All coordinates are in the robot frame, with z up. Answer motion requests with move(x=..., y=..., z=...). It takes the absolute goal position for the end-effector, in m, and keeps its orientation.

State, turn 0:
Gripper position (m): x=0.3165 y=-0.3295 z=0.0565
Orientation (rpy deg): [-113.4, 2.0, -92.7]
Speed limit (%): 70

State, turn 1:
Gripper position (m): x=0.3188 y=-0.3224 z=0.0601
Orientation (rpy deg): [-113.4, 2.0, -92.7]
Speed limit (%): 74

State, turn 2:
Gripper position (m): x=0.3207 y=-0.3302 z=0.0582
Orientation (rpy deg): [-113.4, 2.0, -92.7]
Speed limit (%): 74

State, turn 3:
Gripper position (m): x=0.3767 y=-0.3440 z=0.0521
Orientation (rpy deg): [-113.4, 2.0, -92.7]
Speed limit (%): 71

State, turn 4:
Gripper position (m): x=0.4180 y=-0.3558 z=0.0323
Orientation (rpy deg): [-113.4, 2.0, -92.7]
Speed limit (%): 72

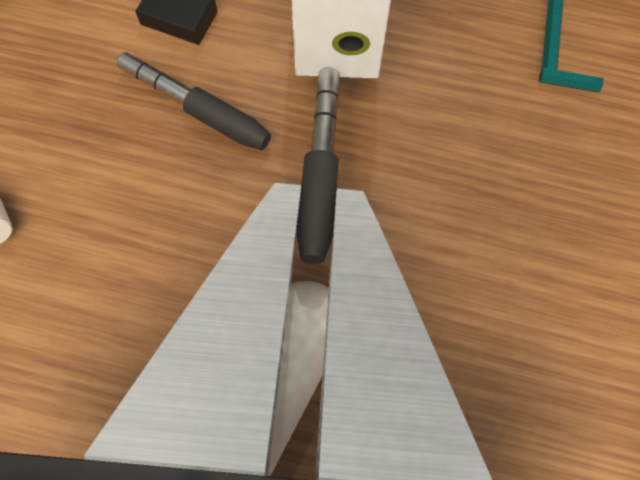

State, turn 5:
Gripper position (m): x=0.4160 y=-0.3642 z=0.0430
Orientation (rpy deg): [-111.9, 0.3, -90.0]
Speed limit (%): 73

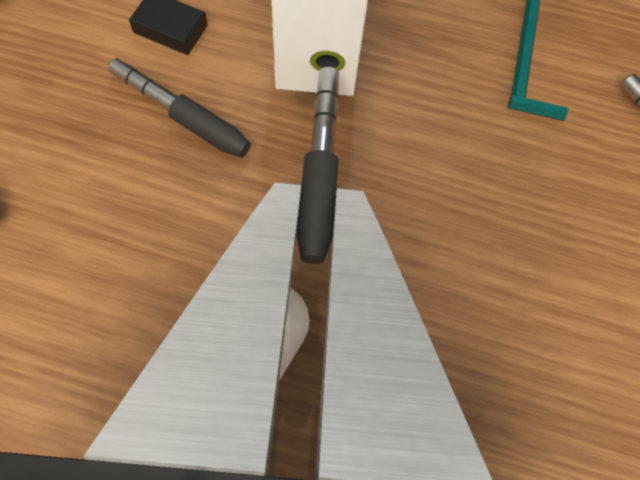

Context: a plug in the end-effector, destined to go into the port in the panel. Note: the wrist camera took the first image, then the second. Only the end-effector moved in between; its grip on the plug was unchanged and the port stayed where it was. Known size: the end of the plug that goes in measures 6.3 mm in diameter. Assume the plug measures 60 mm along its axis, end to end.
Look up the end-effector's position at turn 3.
x=0.3767 y=-0.3440 z=0.0521
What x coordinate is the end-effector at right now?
0.4160
